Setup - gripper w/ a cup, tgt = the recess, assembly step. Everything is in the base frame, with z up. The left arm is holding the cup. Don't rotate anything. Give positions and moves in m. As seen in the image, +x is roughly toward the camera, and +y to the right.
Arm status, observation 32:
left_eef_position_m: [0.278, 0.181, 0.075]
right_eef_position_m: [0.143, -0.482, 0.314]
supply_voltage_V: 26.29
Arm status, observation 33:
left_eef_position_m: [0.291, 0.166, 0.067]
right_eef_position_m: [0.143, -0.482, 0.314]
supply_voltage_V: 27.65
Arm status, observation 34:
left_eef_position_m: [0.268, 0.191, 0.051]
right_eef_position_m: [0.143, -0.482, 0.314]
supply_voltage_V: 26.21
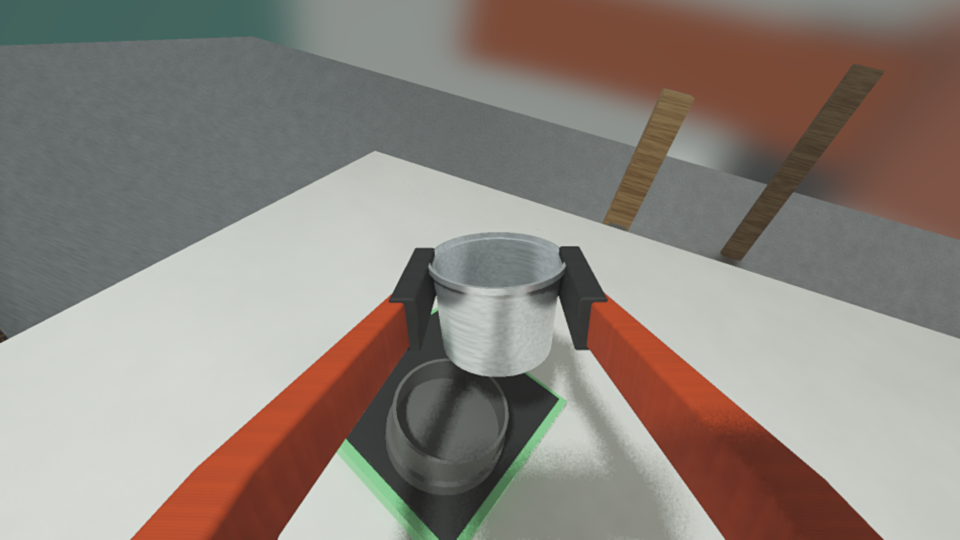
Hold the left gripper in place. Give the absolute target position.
[0.268, 0.191, 0.051]
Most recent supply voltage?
26.21 V
